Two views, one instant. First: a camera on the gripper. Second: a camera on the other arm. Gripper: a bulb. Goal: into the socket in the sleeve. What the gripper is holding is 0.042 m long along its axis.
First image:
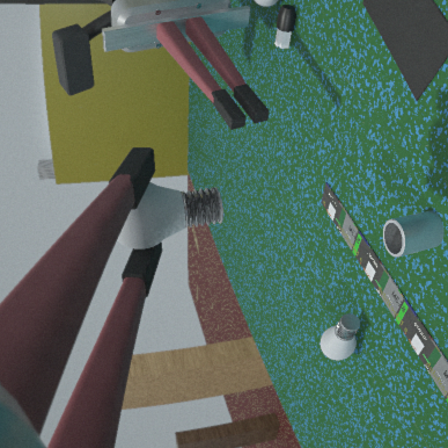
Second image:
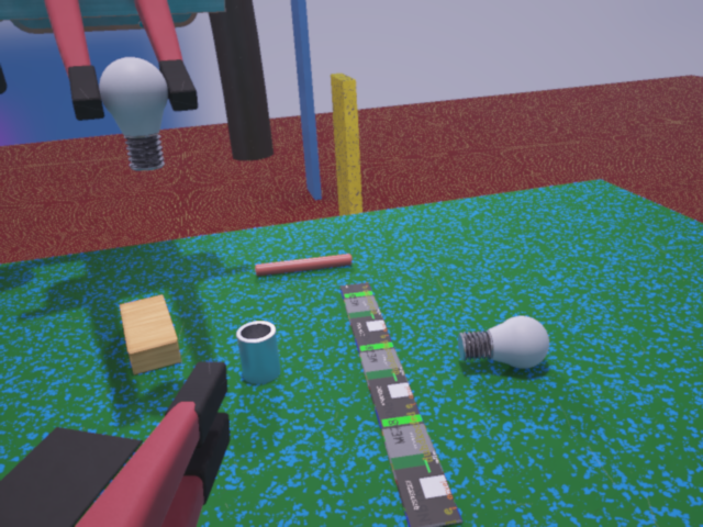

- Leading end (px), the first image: x=219, y=204
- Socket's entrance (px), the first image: x=393, y=238
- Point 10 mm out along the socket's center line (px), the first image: x=375, y=242
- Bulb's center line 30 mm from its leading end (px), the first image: x=138, y=214
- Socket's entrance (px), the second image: x=256, y=331
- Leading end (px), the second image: x=147, y=166
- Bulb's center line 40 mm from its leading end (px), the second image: x=129, y=63
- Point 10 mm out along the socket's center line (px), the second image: x=253, y=313
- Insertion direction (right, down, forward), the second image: [0.05, 0.90, 0.42]
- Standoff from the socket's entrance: 85.1 mm
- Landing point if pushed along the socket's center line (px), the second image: x=184, y=343
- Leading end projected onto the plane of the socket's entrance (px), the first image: x=409, y=178
